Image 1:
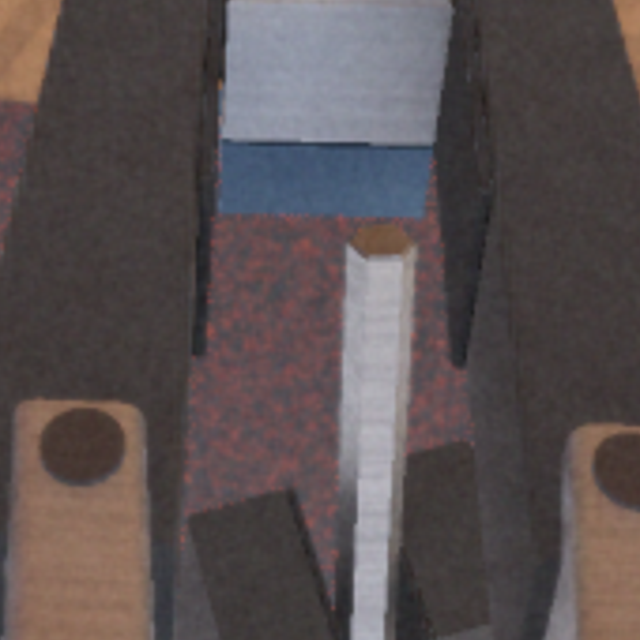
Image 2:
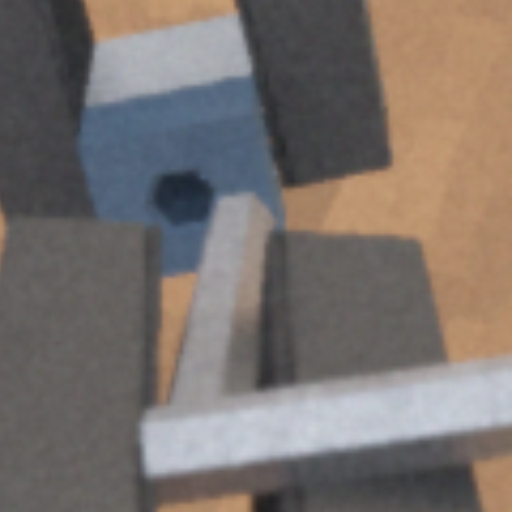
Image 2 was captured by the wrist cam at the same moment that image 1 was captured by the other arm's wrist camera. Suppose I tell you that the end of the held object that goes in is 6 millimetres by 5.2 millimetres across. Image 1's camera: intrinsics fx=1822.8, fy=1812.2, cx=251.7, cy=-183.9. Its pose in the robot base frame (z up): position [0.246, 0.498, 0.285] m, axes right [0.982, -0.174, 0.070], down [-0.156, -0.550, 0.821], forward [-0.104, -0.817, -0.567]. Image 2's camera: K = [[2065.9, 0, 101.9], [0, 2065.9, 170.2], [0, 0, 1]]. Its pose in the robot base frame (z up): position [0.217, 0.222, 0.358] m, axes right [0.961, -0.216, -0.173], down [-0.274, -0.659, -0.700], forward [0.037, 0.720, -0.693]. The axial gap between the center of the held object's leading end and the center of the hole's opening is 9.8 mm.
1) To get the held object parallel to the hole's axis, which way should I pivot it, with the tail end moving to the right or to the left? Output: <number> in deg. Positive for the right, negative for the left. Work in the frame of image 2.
+3

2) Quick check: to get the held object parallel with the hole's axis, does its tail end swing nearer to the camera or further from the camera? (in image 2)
further

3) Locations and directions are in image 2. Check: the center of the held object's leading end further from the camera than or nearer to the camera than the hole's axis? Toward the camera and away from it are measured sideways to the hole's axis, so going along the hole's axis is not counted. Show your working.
Image 2: leading end at [241, 222], hole at [183, 201]
Image 1: leading end at [381, 240], hole at [318, 144]
Let g be the gap along the axis, d the offset away from image 2's camera, and s the offset to the right in image 2
s ≈ 5.3 mm
In image 2 it looks 1.5 mm out along the axis: 0.48 g + 0.88 d - 0.03 s = 1.5
In image 1 it looks 7.6 mm out along the axis: 0.67 g - 0.69 d - 0.26 s = 7.6
Solving: g = 9.8 mm, d = -3.5 mm
Final answer: nearer

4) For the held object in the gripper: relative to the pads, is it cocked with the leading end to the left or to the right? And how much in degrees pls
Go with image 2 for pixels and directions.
right, 5°

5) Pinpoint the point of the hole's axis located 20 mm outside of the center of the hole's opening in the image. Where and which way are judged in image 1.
[304, 293]

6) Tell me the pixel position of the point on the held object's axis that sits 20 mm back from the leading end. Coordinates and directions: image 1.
[373, 425]

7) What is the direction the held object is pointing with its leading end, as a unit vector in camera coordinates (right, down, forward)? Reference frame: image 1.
[0.01, -0.93, -0.37]

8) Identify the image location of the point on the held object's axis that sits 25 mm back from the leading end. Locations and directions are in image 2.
[228, 297]

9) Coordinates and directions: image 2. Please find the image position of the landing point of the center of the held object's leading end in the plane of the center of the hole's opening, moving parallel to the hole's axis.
[242, 171]

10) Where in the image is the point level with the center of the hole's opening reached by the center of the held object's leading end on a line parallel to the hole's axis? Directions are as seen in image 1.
[391, 164]
